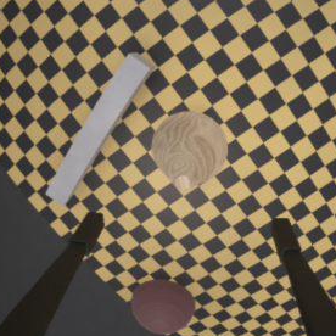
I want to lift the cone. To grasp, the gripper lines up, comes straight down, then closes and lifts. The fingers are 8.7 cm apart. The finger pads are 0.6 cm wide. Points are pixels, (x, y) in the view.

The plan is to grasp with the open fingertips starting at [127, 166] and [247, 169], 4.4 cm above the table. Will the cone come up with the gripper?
Yes
